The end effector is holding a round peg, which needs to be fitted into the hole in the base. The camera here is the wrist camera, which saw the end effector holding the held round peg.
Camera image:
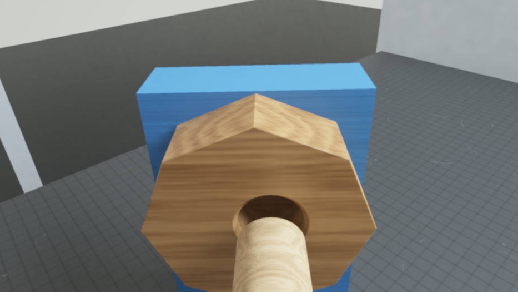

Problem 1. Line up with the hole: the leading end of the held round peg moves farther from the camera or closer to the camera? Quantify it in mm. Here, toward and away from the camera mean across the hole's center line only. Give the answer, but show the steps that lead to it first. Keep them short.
Tip at (270, 241), hole at (270, 224)
Gap along the axis ≈ 5.2 mm
Pushed straight in, it lands at (270, 233)
Its miss has a component of 8.6 px farther from the camera
Scale that way ≈ 1.57 px/mm
Offset = 8.6 / 1.57 = 5.5 mm
=> 5.5 mm closer

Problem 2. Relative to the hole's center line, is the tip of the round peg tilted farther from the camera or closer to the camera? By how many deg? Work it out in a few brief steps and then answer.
If it were straight, the round peg would be seen about 46° from end-on
It's seen about 43° from end-on
Its back end leans 46 - 43 = 3° closer to the camera, so its tip points farther from the camera
=> 3 deg farther
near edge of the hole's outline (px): (270, 198)
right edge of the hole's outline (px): (304, 224)
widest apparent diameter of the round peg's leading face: 59 px
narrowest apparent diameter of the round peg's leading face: 45 px
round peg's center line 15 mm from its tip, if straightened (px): (271, 268)
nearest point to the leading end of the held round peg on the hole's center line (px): (271, 232)
